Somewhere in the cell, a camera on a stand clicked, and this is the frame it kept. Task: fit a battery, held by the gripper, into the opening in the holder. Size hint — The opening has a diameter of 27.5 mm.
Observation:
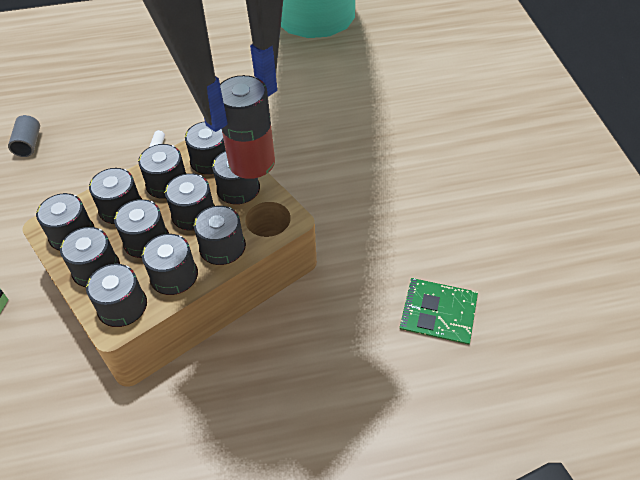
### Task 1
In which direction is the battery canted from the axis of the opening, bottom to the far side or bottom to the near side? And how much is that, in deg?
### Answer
0 degrees

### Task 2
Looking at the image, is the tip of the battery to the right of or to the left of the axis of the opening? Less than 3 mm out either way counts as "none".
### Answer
left

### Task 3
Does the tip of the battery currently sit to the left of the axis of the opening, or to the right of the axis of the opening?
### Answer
left

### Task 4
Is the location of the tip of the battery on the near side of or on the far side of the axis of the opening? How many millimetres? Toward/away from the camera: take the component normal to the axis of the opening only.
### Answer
far side, 6 mm

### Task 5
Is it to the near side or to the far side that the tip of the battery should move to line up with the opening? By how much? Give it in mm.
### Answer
near side, 6 mm

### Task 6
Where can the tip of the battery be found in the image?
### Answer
[251, 162]

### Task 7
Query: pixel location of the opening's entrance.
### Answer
[267, 218]

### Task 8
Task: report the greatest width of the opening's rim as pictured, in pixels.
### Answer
45 px

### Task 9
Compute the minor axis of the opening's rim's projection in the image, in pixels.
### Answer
35 px

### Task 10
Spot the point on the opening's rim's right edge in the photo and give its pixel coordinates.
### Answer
[290, 215]

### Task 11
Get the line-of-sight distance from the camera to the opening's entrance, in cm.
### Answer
40.1 cm

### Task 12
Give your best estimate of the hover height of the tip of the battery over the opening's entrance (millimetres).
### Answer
44 mm

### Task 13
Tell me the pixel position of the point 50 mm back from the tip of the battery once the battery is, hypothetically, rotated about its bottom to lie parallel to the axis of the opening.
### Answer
[240, 91]

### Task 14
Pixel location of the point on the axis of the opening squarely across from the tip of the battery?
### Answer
[260, 168]

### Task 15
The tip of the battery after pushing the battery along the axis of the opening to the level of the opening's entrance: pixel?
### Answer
[259, 212]
